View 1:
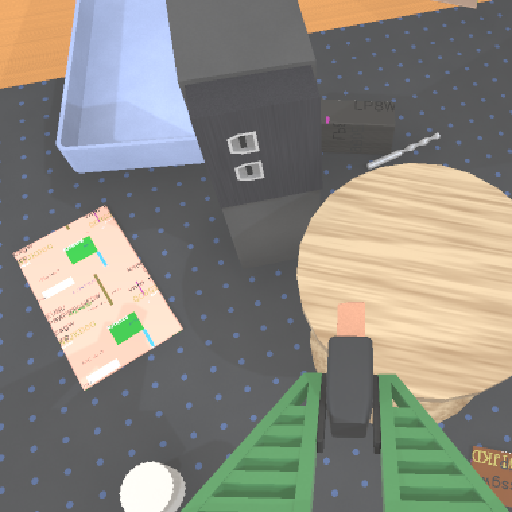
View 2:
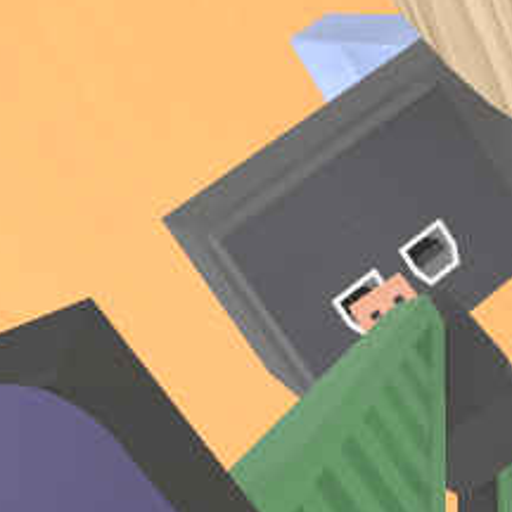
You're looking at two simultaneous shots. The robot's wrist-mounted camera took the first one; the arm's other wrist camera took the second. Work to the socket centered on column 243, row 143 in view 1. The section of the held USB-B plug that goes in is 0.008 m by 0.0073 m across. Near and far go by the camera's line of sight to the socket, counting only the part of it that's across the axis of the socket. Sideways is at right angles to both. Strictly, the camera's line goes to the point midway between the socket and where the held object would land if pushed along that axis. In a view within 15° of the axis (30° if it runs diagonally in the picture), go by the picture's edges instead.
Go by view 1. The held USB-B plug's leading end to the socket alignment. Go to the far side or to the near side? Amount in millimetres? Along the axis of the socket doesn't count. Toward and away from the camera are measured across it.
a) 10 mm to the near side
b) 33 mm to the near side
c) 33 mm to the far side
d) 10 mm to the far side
d
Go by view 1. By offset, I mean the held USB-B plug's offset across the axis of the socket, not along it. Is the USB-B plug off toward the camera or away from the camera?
toward the camera
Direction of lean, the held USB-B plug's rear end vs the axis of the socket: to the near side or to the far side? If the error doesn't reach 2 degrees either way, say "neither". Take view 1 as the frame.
near side
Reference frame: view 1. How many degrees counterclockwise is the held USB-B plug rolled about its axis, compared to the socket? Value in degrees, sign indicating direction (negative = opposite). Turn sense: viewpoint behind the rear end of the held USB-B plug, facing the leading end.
0
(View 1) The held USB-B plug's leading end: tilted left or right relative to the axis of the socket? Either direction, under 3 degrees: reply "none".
right
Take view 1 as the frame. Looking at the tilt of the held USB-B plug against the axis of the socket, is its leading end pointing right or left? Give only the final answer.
right
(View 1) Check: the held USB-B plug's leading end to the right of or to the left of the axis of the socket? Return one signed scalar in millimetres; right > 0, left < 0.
21
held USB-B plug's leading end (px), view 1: [351, 308]
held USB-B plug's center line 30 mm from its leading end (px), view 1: [349, 416]
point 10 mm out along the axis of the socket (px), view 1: [247, 167]
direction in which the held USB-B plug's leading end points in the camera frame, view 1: [0.02, -0.81, 0.58]
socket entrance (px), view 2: [367, 304]
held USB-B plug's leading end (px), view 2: [385, 308]
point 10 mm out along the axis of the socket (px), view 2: [383, 311]
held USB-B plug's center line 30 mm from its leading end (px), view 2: [473, 427]
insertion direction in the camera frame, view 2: [-0.38, 0.03, 0.93]
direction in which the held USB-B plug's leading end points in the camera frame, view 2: [-0.37, -0.28, 0.88]
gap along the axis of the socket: 72 mm
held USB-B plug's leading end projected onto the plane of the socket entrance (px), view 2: [263, 257]
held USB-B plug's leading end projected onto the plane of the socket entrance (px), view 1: [298, 111]
